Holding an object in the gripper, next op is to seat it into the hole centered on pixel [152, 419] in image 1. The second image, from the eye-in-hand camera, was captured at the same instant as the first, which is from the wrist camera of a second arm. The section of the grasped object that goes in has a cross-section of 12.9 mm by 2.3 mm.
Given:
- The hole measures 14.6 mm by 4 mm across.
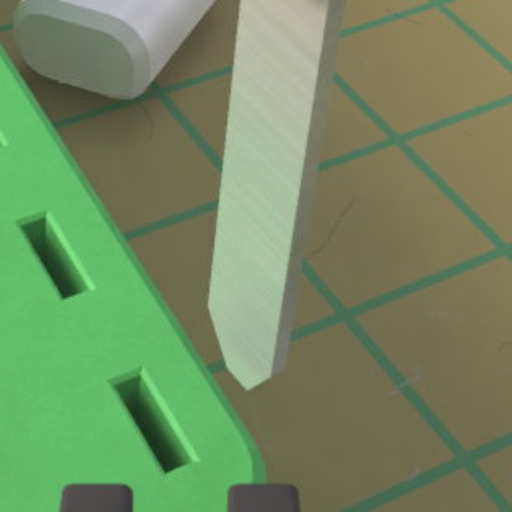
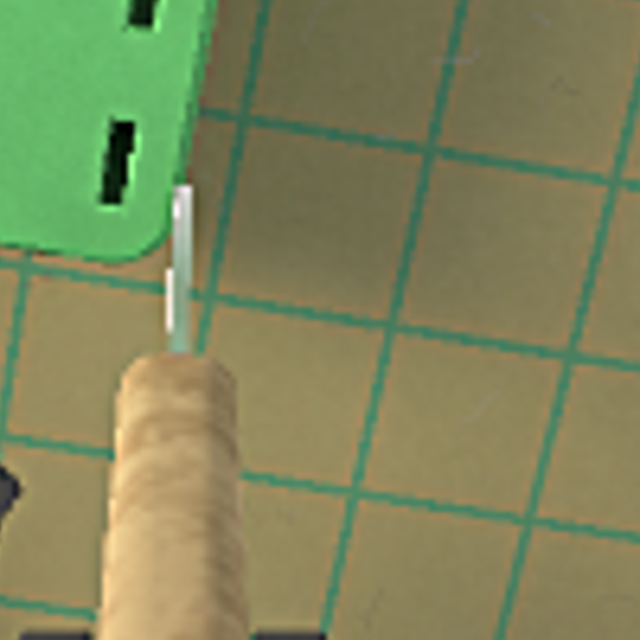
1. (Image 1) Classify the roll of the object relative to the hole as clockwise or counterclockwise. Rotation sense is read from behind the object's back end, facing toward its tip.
counterclockwise
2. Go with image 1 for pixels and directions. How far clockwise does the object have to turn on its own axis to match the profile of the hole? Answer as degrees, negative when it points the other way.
+7
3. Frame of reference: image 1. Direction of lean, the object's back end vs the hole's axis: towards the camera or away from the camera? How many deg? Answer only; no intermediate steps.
away, 2°
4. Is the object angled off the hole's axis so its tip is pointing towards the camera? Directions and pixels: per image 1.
yes
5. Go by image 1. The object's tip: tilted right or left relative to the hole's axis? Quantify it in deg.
right, 1°
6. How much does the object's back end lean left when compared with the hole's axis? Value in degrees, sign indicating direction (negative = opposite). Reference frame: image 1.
+1
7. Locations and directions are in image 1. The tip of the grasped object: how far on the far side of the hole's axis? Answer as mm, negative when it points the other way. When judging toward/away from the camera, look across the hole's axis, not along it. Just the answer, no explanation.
+4.0
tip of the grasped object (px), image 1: (240, 377)
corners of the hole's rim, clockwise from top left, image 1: (113, 382), (140, 371), (193, 458), (165, 470)
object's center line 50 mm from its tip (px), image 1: (280, 84)
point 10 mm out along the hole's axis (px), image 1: (157, 373)
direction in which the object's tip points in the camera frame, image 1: [-0.07, 0.75, 0.66]
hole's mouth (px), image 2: (117, 165)
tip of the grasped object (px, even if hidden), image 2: (181, 205)
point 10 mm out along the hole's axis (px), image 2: (114, 188)
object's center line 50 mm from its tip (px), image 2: (178, 342)
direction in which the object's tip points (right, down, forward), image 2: [0.00, -0.34, 0.94]
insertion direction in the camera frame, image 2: [0.01, -0.37, 0.93]
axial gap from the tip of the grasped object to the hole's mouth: 6.1 mm
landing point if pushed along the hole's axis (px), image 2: (181, 191)
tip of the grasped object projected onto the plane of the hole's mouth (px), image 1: (236, 404)
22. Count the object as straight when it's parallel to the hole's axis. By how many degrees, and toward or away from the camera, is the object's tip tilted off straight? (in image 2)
2 degrees, away from the camera.
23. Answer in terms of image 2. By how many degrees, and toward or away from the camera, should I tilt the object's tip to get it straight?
2 degrees, toward the camera.
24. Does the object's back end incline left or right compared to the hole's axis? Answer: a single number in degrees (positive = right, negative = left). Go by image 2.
+1
